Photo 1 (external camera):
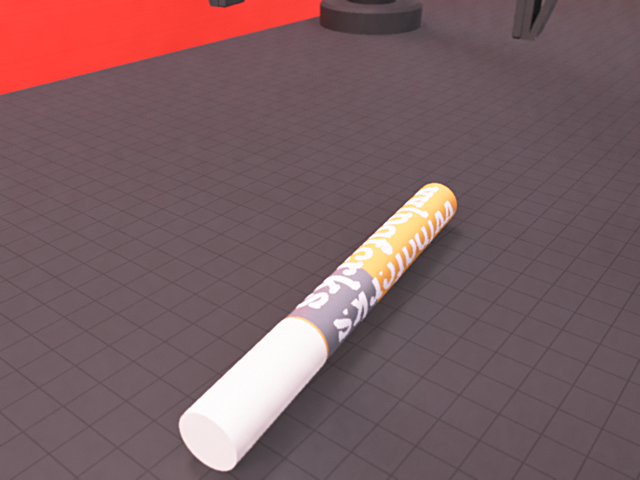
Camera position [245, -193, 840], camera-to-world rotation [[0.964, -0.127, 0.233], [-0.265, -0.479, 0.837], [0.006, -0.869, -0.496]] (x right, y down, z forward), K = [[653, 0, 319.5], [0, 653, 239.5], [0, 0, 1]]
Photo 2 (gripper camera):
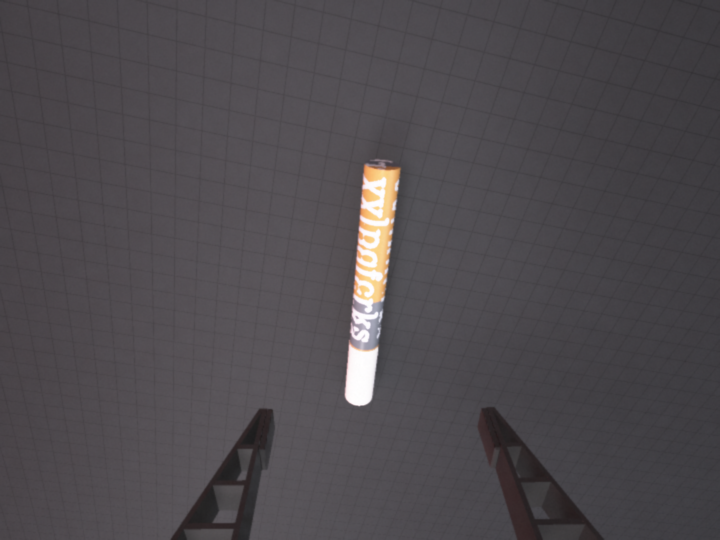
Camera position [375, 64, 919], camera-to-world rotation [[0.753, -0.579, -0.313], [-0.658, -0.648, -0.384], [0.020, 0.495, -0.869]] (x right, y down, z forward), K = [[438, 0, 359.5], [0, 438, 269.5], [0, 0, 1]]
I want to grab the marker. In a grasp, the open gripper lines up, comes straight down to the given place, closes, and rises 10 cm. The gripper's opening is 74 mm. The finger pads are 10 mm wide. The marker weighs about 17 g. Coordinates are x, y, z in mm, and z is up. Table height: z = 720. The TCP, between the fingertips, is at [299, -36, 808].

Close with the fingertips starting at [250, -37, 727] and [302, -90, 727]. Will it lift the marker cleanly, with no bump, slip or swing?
Yes
